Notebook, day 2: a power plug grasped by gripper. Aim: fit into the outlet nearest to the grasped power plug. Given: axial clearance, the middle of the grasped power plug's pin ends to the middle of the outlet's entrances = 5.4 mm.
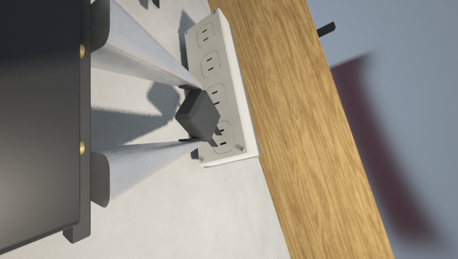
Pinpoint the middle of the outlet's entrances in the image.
(222, 137)
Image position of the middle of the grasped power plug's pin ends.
(217, 140)
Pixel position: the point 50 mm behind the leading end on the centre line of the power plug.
(189, 101)
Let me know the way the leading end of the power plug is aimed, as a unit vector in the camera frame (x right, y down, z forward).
[0.35, 0.61, 0.71]
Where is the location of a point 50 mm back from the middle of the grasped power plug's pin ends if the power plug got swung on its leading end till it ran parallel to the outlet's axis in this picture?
(176, 131)
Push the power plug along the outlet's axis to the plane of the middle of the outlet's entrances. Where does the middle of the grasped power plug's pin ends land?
(220, 141)
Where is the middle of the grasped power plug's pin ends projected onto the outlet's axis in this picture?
(219, 136)
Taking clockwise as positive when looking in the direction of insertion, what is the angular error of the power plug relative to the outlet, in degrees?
17°
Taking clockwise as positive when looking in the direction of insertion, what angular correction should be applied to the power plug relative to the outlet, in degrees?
-17°
